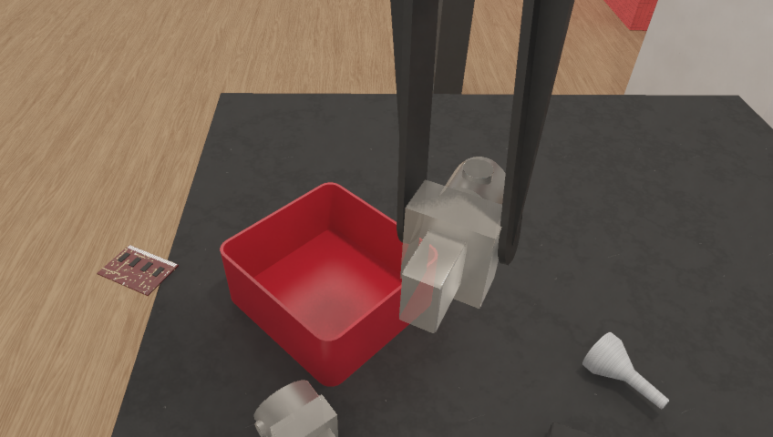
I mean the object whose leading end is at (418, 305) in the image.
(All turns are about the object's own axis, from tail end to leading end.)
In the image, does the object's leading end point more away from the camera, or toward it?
Toward
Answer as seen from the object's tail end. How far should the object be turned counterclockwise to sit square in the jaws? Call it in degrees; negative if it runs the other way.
-11.1
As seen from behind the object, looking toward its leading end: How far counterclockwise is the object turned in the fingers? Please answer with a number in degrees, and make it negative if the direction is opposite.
11.1
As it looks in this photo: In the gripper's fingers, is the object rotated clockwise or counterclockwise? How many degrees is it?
11.1° clockwise
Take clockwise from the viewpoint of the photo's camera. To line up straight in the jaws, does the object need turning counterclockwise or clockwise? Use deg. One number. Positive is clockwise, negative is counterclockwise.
-11.1
